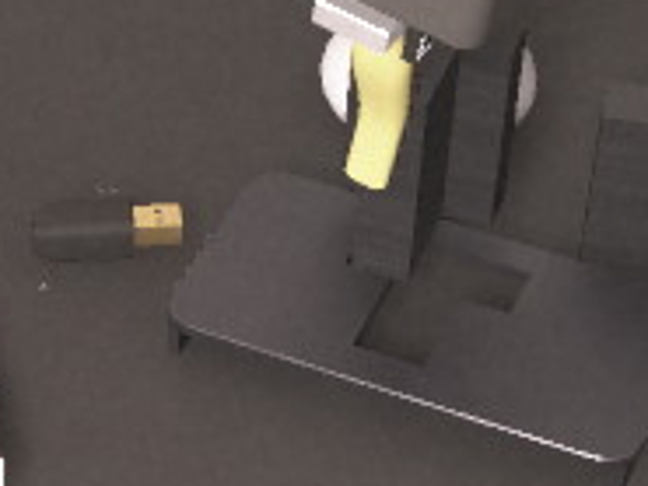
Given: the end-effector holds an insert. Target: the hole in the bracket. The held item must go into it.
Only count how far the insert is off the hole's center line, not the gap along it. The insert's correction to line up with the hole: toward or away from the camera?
Toward
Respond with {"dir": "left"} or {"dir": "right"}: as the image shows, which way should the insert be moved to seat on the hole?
{"dir": "right"}
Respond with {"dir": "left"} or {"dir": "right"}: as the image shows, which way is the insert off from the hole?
{"dir": "left"}
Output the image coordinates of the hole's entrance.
[419, 301]
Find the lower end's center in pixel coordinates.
[405, 225]
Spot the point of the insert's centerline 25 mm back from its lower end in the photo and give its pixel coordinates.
[413, 144]
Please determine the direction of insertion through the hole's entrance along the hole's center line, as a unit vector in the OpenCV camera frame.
[-0.04, 0.75, 0.66]
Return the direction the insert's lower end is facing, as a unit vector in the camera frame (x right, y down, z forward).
[-0.04, 0.75, 0.66]
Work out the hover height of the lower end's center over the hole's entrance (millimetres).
7
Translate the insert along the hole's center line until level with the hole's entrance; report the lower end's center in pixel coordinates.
[402, 248]
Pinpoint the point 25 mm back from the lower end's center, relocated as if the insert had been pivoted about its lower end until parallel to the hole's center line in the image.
[413, 144]
